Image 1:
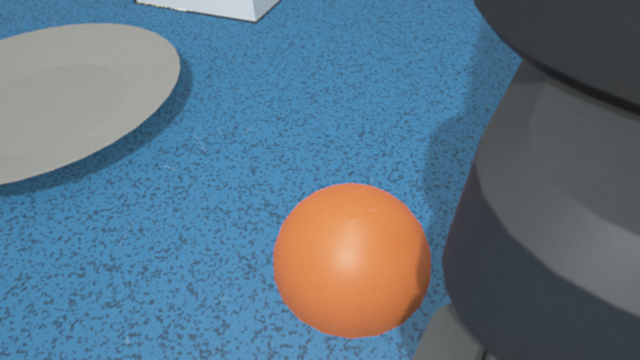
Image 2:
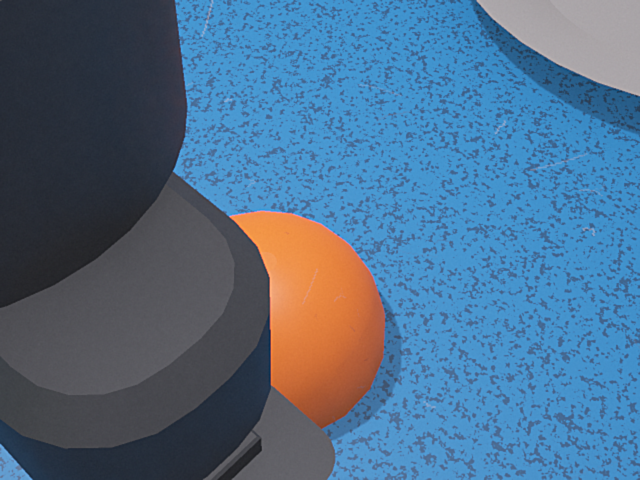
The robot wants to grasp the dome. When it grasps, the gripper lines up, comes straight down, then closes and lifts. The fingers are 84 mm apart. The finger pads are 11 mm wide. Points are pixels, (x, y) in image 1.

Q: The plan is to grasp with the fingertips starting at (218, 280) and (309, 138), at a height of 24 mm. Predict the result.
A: The fingers miss it, and close on air.
